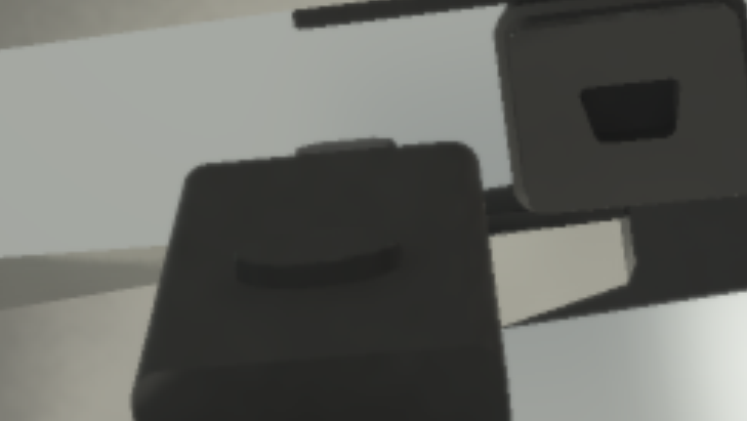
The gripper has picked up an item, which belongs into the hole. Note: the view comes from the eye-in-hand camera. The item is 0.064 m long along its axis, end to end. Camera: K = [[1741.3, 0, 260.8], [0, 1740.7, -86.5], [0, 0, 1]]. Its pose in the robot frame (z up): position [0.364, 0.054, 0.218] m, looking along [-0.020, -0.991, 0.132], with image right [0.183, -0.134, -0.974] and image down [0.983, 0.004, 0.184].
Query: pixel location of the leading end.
(348, 156)
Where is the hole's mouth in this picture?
(632, 111)
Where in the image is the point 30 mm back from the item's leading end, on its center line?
(340, 354)
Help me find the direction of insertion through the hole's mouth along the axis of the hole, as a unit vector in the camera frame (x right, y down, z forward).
[0.18, -0.01, 0.98]
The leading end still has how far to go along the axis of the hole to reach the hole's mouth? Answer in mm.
Hard to tell from nearly end-on: roughly 7 to 22 mm. A look from the side would help.
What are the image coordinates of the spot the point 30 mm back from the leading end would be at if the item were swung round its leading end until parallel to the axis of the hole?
(283, 234)
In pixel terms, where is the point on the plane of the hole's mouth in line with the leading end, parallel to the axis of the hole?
(363, 139)
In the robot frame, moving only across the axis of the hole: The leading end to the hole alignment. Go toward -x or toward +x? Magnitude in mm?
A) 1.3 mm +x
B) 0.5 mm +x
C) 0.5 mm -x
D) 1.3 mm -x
A
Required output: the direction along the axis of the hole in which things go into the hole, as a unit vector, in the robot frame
[0.00, -1.00, -0.04]
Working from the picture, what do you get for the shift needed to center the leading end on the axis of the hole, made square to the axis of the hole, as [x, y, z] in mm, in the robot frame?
[1.3, 0.9, -21.3]
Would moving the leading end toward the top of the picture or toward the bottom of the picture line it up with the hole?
up
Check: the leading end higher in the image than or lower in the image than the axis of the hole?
lower
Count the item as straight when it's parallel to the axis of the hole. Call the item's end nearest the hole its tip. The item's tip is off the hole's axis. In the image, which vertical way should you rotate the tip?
Down
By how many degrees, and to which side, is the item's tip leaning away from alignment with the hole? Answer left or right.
6 degrees, left
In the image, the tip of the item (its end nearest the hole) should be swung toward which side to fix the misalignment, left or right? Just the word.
right
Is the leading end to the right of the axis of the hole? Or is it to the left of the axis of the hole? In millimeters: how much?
left, 21.2 mm
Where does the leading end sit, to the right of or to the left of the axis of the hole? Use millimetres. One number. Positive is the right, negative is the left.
-21.2
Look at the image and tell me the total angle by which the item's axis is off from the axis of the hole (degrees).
15°
